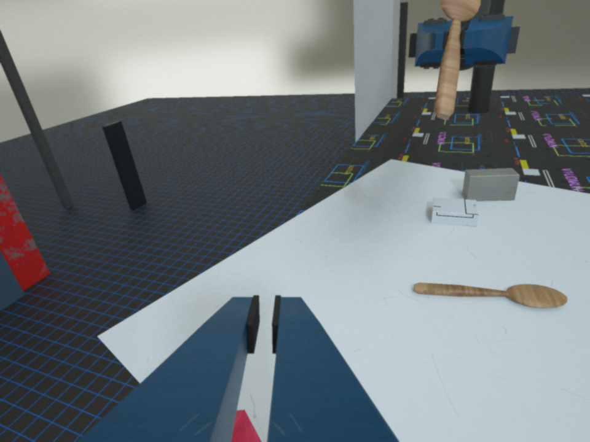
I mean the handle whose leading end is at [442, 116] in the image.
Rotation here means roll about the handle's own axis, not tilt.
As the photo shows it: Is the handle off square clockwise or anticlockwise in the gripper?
Clockwise
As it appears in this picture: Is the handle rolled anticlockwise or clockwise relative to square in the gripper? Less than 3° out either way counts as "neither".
Clockwise
